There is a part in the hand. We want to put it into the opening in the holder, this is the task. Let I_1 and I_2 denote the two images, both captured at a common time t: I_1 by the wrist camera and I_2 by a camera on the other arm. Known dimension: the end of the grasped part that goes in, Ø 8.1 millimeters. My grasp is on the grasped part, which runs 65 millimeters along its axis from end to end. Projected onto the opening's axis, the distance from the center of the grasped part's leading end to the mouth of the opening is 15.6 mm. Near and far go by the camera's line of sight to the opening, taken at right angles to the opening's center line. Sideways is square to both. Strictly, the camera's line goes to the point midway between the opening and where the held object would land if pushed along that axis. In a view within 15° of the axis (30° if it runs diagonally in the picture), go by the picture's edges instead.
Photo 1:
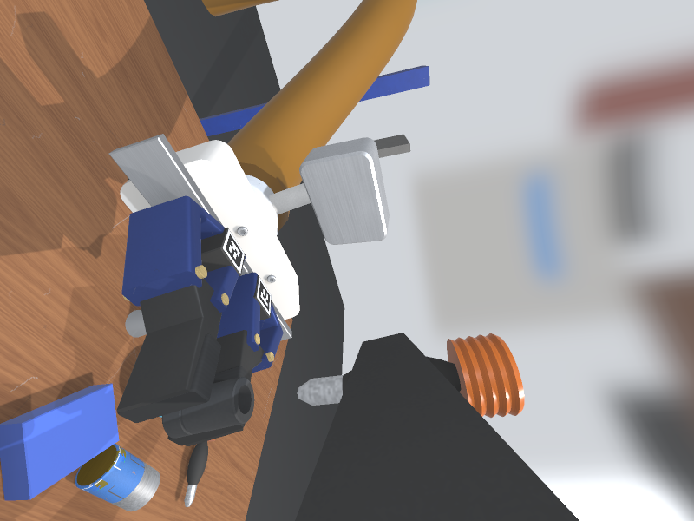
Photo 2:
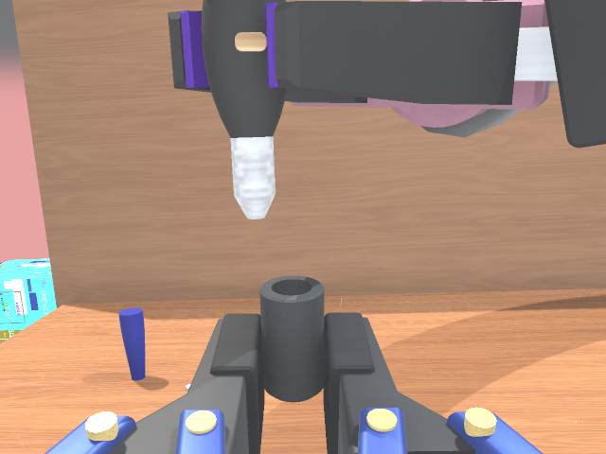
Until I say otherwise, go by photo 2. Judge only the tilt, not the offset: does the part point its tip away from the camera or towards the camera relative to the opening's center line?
Towards

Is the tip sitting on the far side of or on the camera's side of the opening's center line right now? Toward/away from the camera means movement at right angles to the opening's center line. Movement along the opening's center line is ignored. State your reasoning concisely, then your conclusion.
Photo 2: tip at (256, 217), opening at (291, 287)
Photo 1: tip at (299, 393), opening at (244, 399)
Let g be the gap along the axis, d the offset away from photo 2's camera, and s the offset to the right in photo 2
s ≈ -6.8 mm
In photo 2 it looks 13.8 mm out along the axis: 0.92 g + 0.39 d + 0.01 s = 13.8
In photo 1 it looks 1.8 mm across the axis (down is positive): 0.9 d - 0.43 s = 1.8
Solving: g = 15.6 mm, d = -1.2 mm
Answer: Camera's side

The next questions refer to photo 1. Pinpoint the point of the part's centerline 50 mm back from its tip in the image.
(453, 377)

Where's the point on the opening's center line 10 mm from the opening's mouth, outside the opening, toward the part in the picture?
(274, 392)

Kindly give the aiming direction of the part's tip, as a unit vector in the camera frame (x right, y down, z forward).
[-0.98, 0.17, 0.14]

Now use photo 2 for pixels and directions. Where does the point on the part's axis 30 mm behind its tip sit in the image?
(247, 59)

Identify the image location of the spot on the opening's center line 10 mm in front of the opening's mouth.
(290, 241)

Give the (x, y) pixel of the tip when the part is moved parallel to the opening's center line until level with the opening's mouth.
(259, 290)

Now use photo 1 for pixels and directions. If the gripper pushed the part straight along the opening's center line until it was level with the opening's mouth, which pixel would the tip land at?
(255, 402)

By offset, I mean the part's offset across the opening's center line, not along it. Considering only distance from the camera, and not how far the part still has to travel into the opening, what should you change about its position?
Move it closer to the camera

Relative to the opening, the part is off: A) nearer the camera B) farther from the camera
B
